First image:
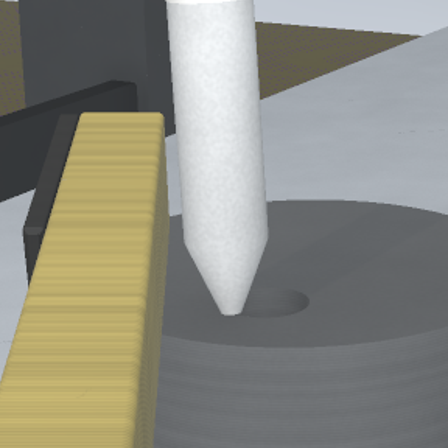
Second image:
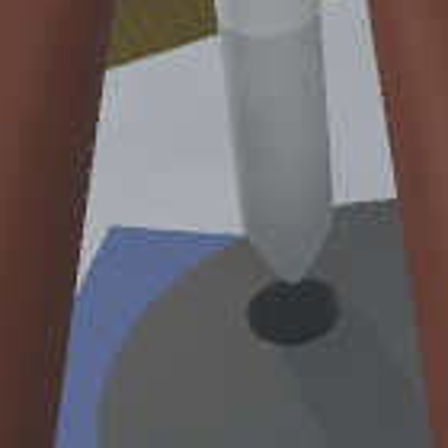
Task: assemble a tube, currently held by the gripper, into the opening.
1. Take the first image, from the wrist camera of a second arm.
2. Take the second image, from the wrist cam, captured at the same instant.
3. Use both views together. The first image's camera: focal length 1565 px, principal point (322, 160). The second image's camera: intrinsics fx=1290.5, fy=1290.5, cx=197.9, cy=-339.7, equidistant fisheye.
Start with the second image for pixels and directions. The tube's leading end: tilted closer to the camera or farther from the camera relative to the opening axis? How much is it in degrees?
Farther, 1°

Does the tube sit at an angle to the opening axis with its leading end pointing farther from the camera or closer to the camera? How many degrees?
Farther, 1°

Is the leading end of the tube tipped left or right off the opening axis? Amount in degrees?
Left, 4°

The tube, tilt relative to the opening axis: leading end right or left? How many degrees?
Left, 4°

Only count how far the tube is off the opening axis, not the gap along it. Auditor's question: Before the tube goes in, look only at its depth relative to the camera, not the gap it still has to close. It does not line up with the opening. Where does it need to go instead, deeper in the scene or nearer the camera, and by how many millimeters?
Nearer the camera, 7.8 mm

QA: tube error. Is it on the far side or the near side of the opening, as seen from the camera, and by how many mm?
Far side, 7.8 mm

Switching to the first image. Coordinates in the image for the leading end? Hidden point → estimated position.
(231, 311)

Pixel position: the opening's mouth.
(267, 302)

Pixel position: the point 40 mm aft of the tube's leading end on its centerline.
(215, 81)

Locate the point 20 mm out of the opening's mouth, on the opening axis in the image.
(263, 192)

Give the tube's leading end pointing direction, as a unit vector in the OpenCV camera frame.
[0.05, 0.98, 0.20]

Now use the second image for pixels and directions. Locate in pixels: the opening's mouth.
(294, 310)

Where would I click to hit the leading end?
(292, 275)

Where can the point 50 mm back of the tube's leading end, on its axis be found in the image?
(270, 29)

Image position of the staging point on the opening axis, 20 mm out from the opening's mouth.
(276, 221)

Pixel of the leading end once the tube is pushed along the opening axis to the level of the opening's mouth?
(293, 276)

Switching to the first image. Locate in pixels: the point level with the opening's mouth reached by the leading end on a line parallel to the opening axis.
(231, 313)
